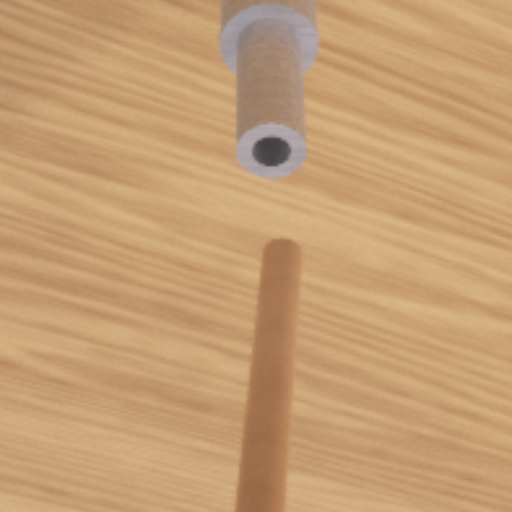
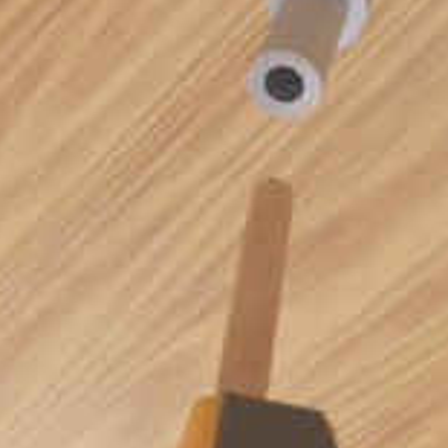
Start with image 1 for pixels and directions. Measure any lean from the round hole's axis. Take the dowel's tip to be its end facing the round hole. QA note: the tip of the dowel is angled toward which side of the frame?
Right

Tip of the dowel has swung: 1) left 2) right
2

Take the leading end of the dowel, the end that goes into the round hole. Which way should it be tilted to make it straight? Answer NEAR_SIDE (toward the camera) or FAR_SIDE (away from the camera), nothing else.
NEAR_SIDE

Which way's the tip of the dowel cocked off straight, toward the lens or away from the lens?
Away

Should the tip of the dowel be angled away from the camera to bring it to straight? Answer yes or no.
no

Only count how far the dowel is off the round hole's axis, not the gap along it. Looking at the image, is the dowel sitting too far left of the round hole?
No

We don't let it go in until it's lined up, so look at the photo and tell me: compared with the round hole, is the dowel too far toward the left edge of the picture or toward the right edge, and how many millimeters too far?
Toward the right edge, 0.9 mm

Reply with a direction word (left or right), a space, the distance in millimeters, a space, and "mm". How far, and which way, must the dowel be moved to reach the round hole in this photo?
left 0.9 mm

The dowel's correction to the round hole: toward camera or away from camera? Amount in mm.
Away from camera, 2.9 mm.

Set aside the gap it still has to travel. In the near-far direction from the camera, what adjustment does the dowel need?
Move it farther from the camera.
